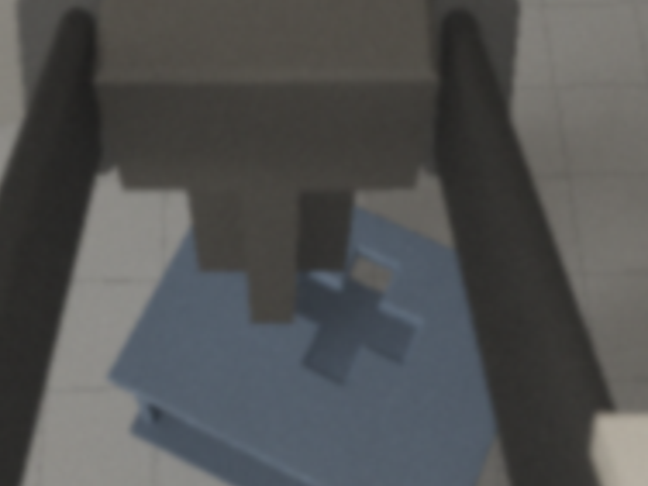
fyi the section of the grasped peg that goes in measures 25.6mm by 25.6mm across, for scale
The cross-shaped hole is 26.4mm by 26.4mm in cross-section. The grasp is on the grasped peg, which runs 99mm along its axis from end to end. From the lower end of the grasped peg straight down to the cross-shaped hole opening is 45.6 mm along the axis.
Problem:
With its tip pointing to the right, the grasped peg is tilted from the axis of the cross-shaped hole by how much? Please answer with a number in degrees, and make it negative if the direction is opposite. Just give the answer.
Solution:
0.0
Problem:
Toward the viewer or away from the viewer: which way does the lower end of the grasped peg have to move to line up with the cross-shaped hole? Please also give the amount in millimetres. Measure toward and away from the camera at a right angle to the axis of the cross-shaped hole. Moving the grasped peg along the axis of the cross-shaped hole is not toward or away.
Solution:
4.9 mm away
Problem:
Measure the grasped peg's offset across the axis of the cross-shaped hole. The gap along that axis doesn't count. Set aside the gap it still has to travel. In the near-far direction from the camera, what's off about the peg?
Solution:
It's too near the camera.
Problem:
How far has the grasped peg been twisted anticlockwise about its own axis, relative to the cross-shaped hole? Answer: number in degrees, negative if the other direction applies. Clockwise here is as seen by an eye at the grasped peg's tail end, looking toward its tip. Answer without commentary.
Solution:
26.2
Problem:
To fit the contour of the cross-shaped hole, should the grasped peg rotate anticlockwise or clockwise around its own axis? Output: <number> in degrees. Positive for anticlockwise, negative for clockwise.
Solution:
-26.2
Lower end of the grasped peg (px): x=272, y=252
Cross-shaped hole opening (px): x=352, y=313
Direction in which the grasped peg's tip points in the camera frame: [-0.01, 0.55, 0.83]
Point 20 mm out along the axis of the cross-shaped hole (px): x=357, y=281
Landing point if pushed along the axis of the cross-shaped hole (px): x=273, y=330
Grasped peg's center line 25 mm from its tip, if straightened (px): x=271, y=196
